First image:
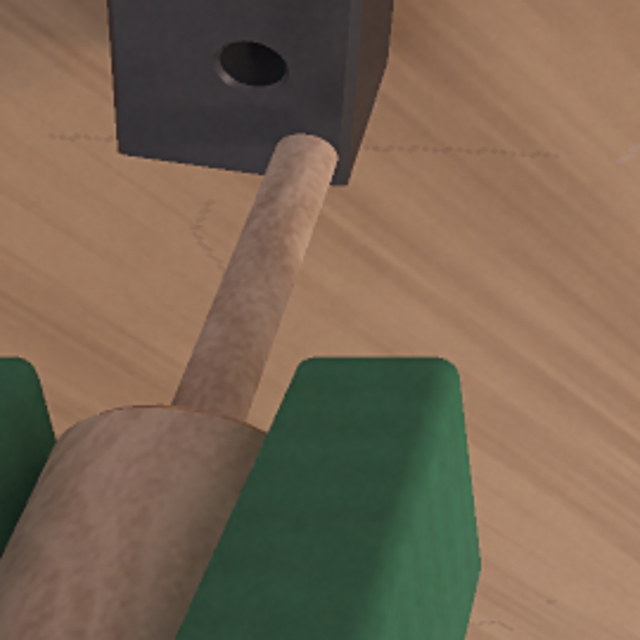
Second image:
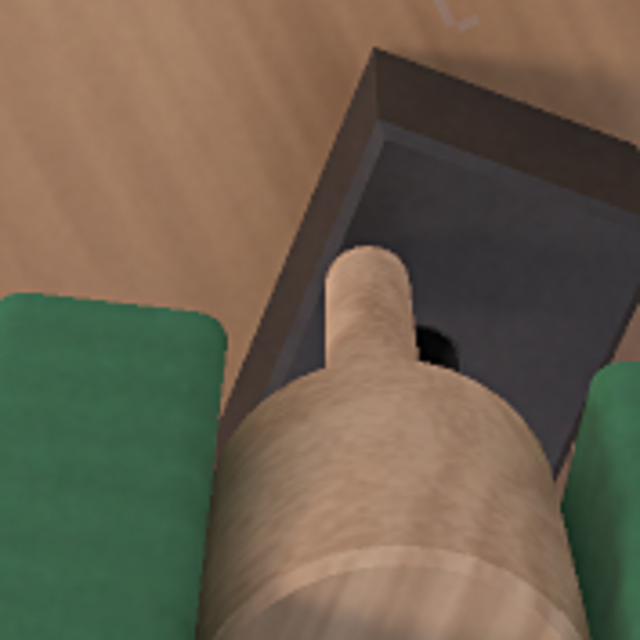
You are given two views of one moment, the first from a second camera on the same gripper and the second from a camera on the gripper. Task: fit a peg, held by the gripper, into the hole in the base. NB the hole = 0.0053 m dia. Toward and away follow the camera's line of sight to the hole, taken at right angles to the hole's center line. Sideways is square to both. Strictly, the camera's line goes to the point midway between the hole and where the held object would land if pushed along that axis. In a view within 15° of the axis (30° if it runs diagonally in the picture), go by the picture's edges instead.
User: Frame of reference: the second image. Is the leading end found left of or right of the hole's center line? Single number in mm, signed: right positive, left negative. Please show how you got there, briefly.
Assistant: Leading end at (367, 285), hole at (417, 369)
Gap along the axis ≈ 3.4 mm
Pushed straight in, it lands at (366, 262)
Its miss has a component of 44.0 px left
Scale that way ≈ 16.14 px/mm
Offset = 44.0 / 16.14 = 2.7 mm
So: -2.7

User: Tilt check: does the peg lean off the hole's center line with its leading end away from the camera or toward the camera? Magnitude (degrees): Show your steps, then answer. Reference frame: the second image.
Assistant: If it were straight, the peg would be seen about 24° from end-on
It's seen about 24° from end-on
Its tail end leans 24 - 24 = 0°
So: 0°

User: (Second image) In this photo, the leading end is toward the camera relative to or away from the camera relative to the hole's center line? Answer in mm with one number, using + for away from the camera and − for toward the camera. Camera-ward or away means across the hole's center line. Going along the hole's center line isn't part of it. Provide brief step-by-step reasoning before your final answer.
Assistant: The second image: leading end at (367, 285), hole at (417, 369)
The first image: leading end at (306, 154), hole at (251, 67)
Let g be the gap along the axis, d the offset away from the second image's camera, and s the offset to the right in the second image
s ≈ -2.7 mm
In the second image it looks -5.1 mm out along the axis: 0.45 g + 0.89 d + 0.02 s = -5.1
In the first image it looks 5.1 mm out along the axis: 0.76 g - 0.5 d + 0.42 s = 5.1
Solving: g = 3.4 mm, d = -7.4 mm
So: -7.4
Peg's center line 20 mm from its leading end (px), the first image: (220, 382)
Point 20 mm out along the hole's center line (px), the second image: (433, 542)
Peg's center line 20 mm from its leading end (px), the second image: (377, 450)
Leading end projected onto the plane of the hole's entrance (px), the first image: (318, 123)
